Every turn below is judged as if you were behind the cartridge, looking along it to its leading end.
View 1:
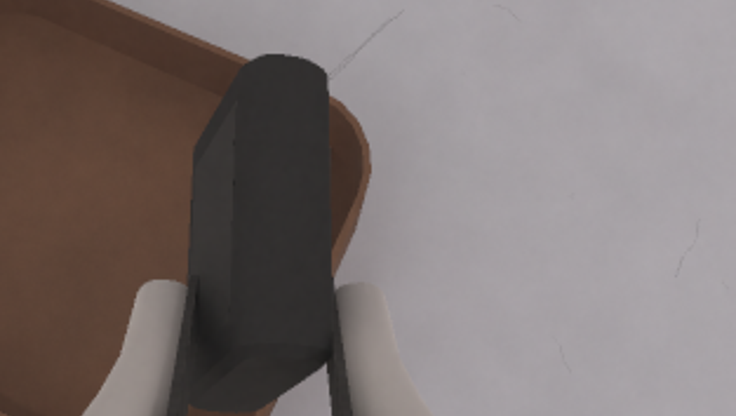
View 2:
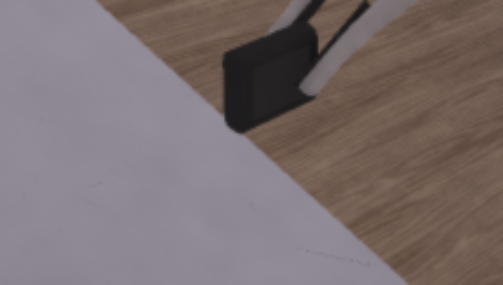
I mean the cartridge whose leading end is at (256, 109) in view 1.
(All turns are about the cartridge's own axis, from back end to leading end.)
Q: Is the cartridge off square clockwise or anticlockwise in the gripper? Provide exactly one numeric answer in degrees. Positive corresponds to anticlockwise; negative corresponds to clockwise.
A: -17
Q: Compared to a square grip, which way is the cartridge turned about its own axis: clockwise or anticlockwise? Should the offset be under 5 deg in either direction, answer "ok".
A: Clockwise
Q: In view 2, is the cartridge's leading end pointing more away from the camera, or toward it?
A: Toward
